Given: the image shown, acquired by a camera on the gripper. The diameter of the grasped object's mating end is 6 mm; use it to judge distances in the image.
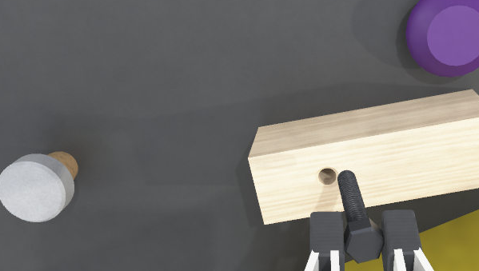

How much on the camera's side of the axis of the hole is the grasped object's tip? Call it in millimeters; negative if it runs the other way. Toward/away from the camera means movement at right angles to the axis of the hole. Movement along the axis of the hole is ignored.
5.0

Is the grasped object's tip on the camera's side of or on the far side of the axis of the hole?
camera's side

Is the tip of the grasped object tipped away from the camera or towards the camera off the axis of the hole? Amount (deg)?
towards, 0.5°

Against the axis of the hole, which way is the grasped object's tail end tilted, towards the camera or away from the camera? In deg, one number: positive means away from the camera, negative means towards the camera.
0.5

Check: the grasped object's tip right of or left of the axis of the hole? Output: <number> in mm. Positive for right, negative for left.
6.2

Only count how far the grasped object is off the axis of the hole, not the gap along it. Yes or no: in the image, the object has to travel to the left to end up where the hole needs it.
Yes

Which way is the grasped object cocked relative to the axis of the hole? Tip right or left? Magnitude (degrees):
left, 4.3°

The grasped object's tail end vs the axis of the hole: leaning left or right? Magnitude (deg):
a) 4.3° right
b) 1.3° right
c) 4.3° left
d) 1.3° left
a
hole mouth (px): (327, 177)
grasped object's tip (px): (346, 178)
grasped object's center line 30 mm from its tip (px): (359, 226)
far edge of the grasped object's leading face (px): (346, 186)
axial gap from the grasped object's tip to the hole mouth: 11.9 mm
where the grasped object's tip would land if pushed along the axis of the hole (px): (344, 163)
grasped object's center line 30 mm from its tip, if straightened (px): (350, 225)
